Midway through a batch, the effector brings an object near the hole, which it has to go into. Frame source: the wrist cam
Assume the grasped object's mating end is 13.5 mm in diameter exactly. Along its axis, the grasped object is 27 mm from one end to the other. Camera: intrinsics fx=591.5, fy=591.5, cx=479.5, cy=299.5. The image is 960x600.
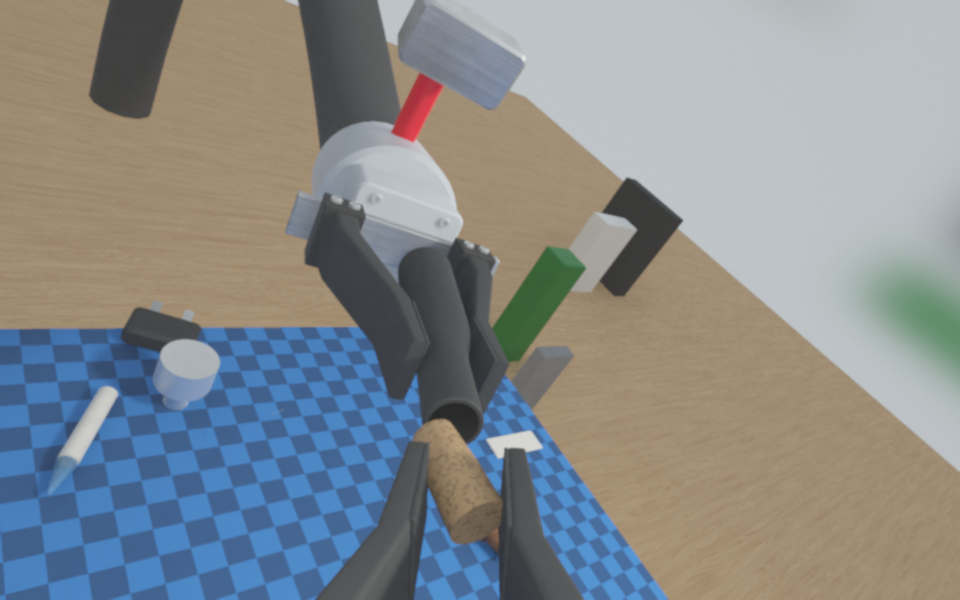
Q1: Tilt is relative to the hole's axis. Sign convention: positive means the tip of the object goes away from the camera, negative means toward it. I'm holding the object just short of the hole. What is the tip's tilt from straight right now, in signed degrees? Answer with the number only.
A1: -15
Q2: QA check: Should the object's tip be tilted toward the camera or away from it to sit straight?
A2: The tip should be tilted 15° away from the camera.
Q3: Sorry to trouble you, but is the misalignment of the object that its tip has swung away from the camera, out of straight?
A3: No
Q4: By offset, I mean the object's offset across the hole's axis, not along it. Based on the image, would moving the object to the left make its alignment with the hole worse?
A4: Yes
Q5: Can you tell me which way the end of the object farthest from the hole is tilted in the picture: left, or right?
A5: Right
